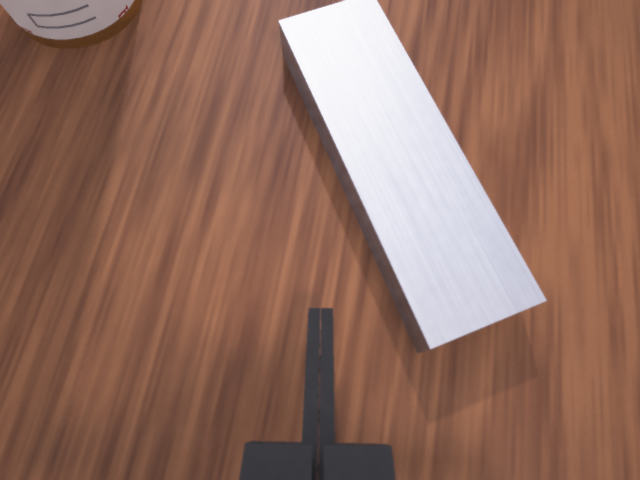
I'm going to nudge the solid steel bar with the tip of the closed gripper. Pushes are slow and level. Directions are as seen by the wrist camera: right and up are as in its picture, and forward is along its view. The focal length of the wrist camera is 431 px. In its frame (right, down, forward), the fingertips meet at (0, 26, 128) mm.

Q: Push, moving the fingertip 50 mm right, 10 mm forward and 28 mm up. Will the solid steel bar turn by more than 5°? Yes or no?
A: Yes

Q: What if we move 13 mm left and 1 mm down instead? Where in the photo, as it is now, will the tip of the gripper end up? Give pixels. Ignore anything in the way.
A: (277, 328)

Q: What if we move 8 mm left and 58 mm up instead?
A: (294, 129)

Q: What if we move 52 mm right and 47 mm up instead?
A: (495, 167)

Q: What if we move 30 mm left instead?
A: (220, 326)
